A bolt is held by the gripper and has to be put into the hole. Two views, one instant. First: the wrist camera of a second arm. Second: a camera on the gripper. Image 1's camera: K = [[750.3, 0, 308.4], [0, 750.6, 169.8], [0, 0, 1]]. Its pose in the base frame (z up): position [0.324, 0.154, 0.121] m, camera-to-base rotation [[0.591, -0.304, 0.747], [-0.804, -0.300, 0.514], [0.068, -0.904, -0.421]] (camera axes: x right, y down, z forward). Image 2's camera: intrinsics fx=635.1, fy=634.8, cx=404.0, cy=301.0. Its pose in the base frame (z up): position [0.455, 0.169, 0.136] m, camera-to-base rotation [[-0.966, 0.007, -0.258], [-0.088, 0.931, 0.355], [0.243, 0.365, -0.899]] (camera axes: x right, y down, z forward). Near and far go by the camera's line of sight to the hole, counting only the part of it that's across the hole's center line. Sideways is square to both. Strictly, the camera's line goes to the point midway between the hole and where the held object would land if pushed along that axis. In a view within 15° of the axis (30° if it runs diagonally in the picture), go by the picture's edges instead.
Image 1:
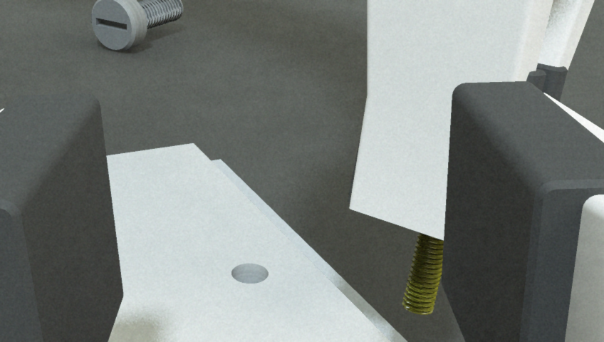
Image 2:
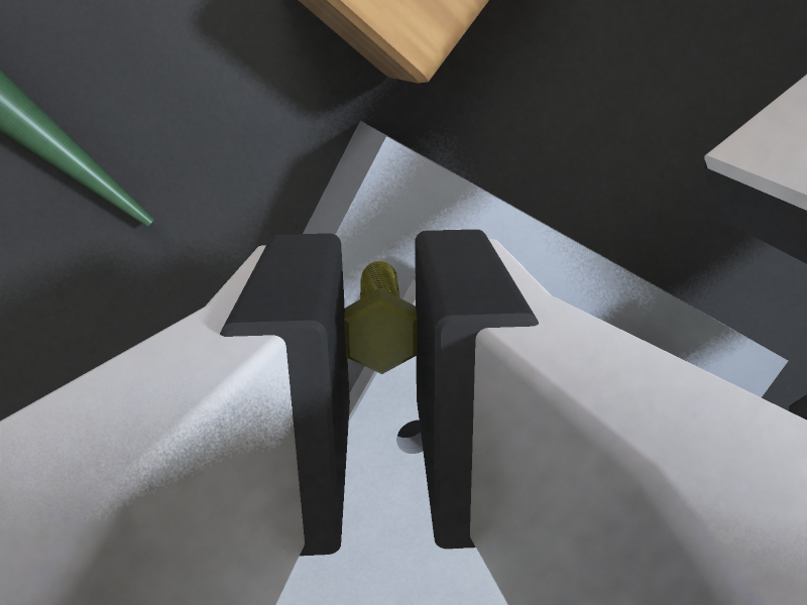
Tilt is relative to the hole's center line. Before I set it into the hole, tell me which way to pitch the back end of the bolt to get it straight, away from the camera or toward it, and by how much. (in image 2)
Away from the camera by 5°
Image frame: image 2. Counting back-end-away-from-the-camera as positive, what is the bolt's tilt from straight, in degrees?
-5 degrees
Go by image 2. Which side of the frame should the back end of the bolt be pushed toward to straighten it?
Right
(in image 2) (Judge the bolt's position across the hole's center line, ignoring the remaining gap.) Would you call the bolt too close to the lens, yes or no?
Yes
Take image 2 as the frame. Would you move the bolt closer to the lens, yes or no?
No
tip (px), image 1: (417, 308)
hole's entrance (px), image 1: (249, 273)
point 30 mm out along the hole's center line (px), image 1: (255, 134)
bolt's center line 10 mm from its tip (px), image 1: (428, 258)
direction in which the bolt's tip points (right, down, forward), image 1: [-0.17, 0.95, 0.26]
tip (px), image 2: (379, 277)
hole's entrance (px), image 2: (415, 437)
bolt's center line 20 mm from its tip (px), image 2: (380, 327)
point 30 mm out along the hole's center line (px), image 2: (469, 552)
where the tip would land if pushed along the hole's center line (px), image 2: (377, 273)
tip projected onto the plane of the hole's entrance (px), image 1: (416, 315)
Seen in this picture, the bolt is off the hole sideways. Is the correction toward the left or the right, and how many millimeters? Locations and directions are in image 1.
Toward the left, 32.7 mm
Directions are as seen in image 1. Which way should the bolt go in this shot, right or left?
It should go left.
